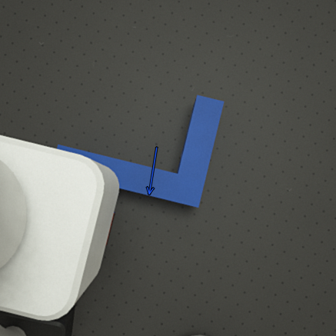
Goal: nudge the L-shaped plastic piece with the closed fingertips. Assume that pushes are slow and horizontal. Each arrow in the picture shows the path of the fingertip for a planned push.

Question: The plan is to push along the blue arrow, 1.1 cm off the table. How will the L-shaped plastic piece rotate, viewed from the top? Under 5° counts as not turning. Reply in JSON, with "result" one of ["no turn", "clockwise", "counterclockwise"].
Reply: {"result": "no turn"}
